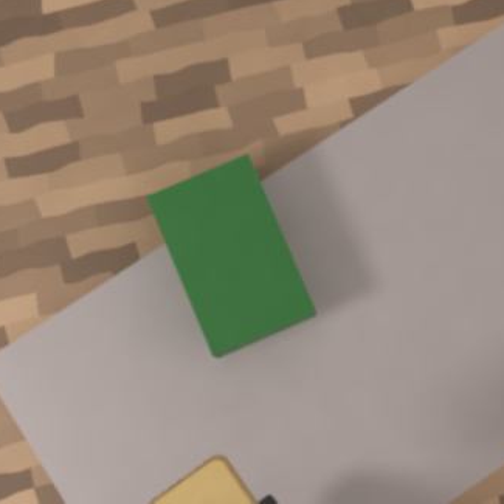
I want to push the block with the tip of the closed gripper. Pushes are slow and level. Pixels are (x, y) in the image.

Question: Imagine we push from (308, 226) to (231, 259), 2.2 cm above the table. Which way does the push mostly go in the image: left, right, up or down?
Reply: left

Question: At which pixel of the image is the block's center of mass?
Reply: (232, 257)

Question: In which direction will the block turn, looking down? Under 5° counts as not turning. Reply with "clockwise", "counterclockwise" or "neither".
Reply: neither
